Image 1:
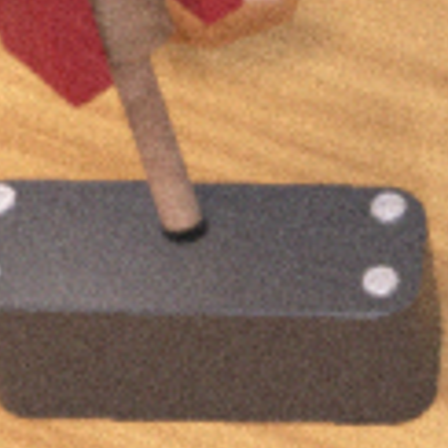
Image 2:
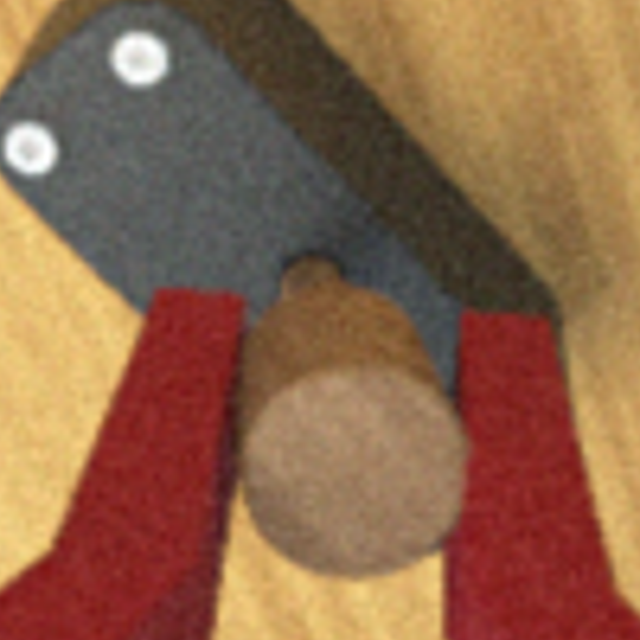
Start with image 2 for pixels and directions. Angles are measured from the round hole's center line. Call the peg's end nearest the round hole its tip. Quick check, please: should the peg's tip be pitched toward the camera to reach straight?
Yes
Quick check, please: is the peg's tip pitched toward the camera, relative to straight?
No
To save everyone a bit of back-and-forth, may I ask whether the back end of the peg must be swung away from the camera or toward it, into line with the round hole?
Away
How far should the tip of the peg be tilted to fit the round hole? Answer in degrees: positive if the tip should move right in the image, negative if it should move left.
+4.8°
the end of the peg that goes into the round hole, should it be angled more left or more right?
right
